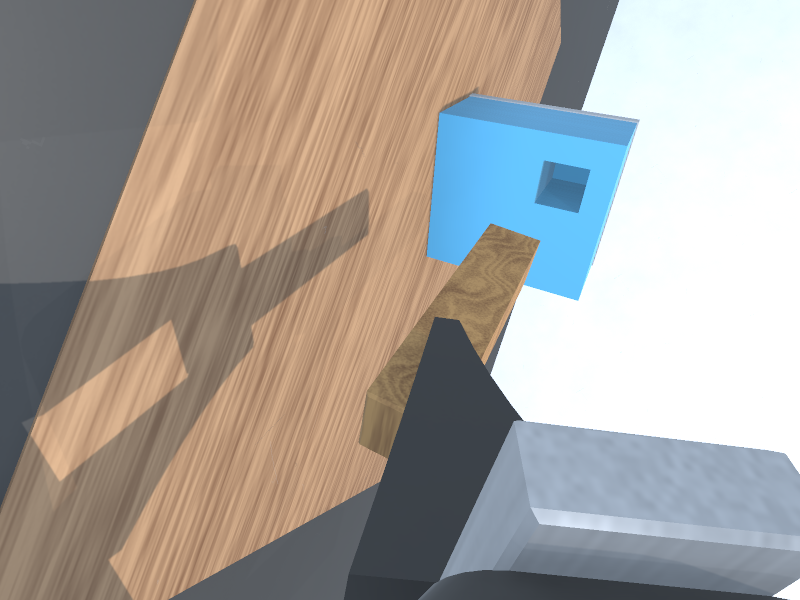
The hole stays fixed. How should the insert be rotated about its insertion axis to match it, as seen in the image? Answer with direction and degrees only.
counterclockwise 6.5 degrees
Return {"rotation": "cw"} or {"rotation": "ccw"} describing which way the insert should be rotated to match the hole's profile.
{"rotation": "ccw"}
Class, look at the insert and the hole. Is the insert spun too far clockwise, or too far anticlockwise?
clockwise
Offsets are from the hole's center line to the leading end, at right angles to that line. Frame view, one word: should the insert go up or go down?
up
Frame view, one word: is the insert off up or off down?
down
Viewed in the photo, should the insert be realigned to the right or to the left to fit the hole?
Right
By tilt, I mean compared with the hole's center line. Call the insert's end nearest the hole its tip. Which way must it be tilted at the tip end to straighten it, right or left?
right
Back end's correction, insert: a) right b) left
b
